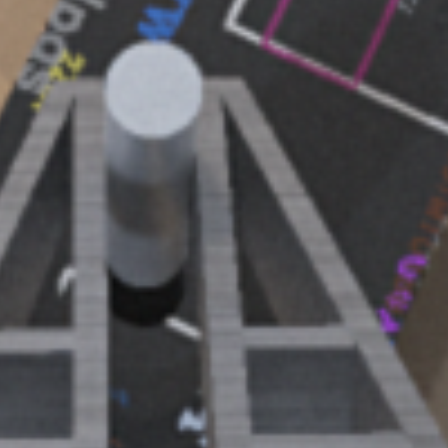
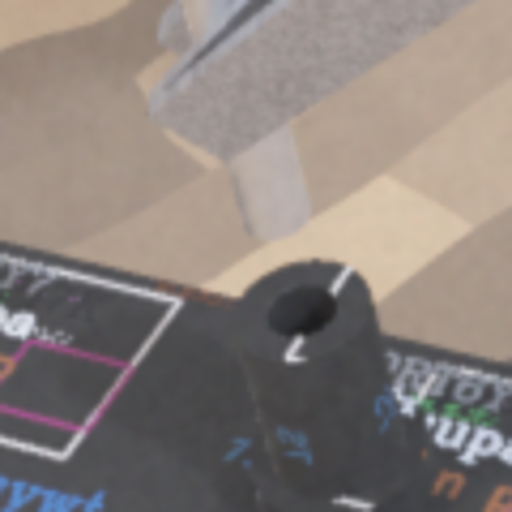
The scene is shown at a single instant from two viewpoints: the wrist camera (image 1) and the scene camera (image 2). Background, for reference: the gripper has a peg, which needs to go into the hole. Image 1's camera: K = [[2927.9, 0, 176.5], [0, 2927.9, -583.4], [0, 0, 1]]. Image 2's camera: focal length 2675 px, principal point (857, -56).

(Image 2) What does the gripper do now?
It's lined up and straight, so guide it straight in.
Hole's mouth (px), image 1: (144, 283)
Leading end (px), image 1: (145, 245)
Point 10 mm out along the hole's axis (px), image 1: (145, 247)
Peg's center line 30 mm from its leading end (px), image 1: (152, 112)
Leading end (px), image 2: (277, 216)
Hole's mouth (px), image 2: (302, 309)
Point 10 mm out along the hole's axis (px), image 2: (278, 221)
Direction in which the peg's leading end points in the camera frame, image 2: [0.06, 0.78, 0.62]
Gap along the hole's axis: 10.6 mm
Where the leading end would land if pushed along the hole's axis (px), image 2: (302, 309)
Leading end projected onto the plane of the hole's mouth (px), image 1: (143, 284)
